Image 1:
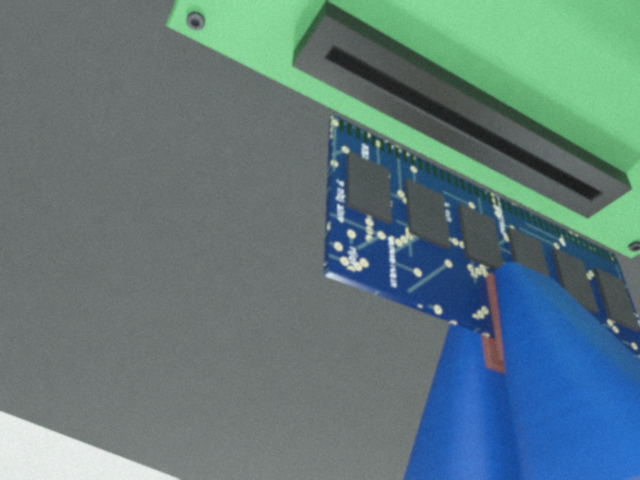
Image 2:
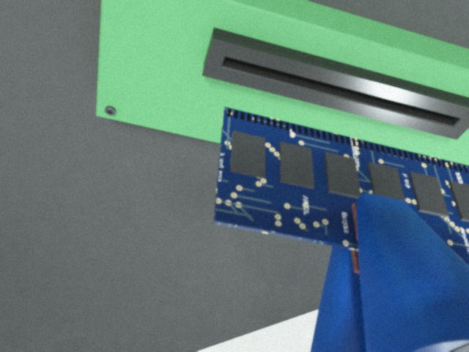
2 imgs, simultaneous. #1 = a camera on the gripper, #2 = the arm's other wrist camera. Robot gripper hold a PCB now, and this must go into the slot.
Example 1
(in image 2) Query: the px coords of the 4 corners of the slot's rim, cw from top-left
(225, 57), (461, 119), (453, 126), (222, 66)
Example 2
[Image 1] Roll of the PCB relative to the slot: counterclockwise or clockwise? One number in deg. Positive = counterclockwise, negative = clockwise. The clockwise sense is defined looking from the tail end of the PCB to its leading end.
0
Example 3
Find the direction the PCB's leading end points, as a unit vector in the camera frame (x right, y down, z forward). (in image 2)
[0.04, -0.79, 0.61]
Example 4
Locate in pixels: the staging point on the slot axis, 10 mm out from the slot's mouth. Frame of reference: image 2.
(350, 114)
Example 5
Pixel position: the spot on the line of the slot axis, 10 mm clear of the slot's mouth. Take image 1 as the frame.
(482, 160)
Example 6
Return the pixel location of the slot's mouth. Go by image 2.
(347, 94)
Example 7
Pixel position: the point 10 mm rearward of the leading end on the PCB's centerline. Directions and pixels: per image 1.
(495, 227)
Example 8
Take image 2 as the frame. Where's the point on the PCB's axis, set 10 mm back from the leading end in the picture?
(359, 164)
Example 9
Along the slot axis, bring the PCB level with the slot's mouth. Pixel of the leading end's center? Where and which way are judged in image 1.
(477, 133)
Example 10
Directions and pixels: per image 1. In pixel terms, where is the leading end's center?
(488, 194)
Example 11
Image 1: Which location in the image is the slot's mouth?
(477, 133)
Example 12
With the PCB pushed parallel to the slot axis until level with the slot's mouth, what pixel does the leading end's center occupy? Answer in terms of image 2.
(347, 94)
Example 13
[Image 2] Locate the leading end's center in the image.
(355, 139)
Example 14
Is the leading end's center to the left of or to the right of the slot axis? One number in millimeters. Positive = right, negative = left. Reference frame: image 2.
+0.1
